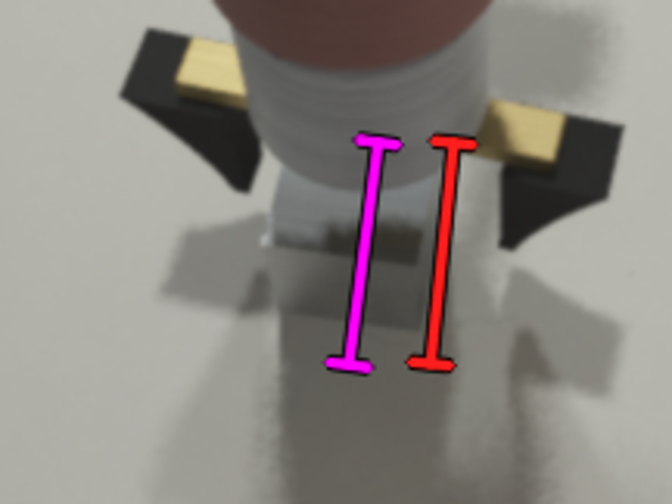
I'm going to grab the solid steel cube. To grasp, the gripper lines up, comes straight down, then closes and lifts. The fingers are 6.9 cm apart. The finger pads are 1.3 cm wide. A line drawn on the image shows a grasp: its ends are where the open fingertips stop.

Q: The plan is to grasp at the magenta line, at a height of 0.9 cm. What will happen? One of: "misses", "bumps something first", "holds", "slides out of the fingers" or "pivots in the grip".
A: holds
